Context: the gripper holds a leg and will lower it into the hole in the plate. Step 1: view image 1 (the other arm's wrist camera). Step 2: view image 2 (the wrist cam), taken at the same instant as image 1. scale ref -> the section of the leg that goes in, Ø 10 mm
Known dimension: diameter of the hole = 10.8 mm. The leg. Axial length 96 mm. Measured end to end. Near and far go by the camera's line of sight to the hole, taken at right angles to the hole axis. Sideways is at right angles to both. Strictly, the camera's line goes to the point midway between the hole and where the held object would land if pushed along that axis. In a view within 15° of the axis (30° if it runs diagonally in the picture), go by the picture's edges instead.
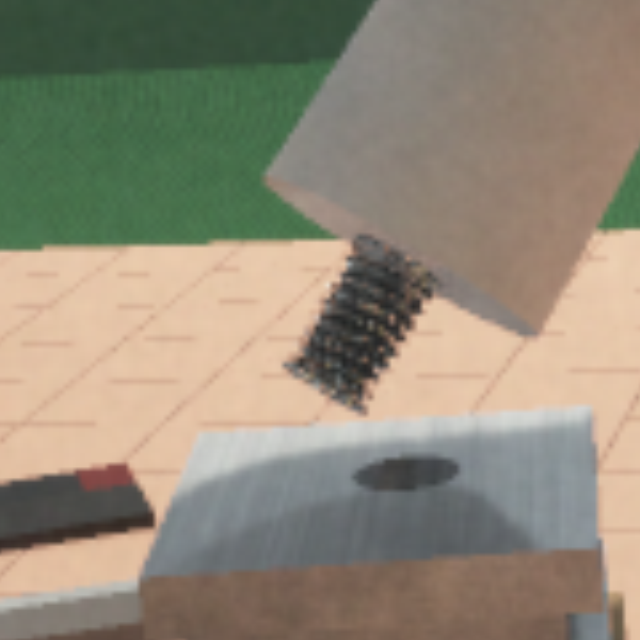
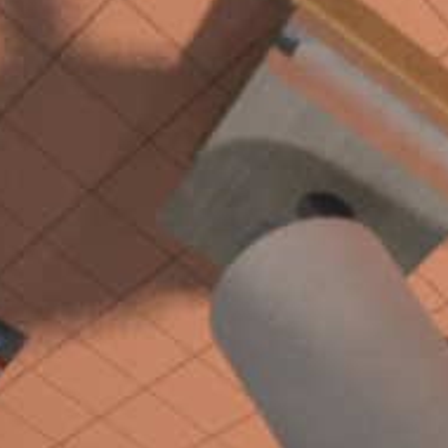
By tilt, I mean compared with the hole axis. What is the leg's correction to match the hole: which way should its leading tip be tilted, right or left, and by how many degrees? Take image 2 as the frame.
Right, 37 degrees
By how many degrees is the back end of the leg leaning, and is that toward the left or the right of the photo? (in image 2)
37°, toward the right.
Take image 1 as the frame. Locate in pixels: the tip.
x=322, y=392
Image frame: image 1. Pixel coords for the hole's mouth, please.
x=406, y=473
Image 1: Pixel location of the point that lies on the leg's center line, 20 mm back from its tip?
x=425, y=215
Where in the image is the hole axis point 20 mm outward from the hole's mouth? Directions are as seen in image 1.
x=387, y=276
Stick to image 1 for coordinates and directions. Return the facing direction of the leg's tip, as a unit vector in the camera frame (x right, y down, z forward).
[-0.50, 0.85, -0.15]
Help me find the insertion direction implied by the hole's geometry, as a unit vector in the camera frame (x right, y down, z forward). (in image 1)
[0.10, 0.98, 0.16]
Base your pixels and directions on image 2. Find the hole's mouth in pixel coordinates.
x=325, y=216
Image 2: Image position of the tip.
x=265, y=239
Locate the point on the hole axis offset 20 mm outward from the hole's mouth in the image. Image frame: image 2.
x=292, y=291
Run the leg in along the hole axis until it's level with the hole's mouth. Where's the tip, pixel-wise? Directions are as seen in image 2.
x=282, y=205
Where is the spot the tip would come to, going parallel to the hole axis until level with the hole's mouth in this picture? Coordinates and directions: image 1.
x=332, y=489
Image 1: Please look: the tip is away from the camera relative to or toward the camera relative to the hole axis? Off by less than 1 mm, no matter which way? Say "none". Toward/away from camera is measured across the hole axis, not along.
Toward
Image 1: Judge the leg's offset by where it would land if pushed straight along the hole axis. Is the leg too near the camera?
Yes
